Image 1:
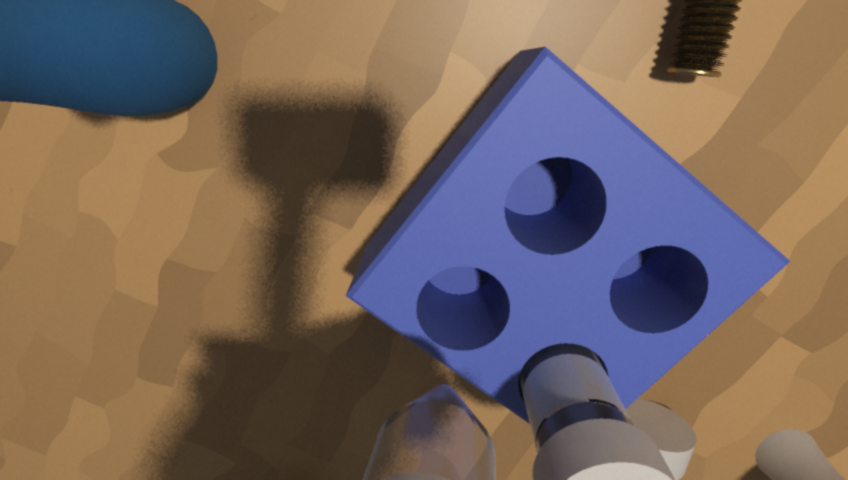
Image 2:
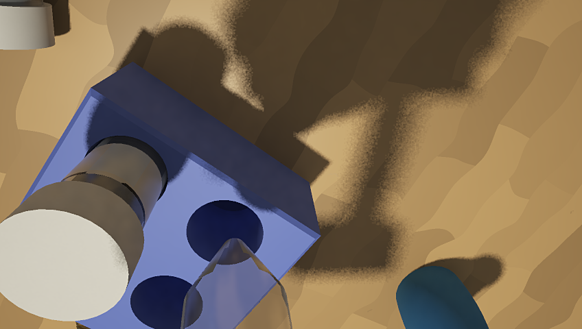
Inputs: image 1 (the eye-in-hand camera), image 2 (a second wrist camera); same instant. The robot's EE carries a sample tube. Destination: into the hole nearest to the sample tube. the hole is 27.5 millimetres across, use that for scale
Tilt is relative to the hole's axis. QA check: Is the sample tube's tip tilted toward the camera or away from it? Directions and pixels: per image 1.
The tip is tilted 5° away from the camera.

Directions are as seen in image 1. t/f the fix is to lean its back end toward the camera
false

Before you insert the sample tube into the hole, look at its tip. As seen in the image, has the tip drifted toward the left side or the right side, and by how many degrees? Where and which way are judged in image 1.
The right side, 5 degrees

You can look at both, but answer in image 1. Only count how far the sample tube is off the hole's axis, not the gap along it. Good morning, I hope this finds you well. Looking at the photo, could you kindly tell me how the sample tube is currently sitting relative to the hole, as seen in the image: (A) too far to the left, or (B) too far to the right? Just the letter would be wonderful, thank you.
A

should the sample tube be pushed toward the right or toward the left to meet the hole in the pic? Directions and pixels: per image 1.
toward the right

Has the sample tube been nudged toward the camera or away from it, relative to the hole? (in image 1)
Away from it

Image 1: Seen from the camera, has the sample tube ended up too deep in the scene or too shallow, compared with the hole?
Too deep

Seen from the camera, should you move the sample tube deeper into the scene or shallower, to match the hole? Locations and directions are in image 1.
Shallower
